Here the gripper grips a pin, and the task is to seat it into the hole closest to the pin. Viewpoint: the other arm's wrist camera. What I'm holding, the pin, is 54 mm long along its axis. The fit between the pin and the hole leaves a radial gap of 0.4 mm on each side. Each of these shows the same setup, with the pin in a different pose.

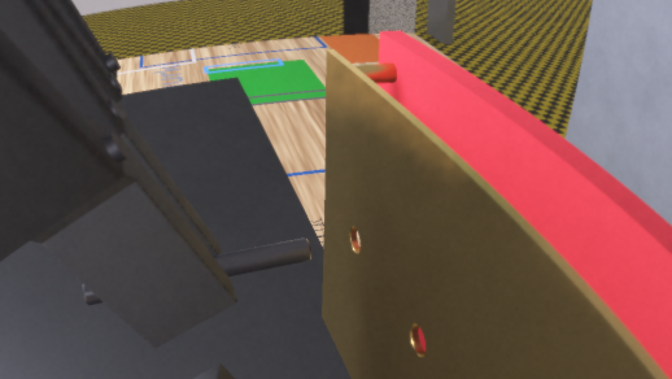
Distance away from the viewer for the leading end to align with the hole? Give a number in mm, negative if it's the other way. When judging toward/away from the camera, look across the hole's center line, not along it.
0.0
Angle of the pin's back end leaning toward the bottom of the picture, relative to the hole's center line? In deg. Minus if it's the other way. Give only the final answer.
0

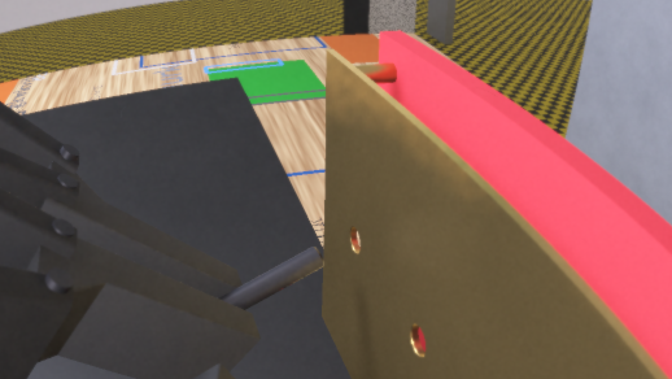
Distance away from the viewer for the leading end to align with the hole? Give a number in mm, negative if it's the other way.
-1.8
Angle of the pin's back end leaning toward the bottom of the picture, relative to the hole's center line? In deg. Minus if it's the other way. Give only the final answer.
17
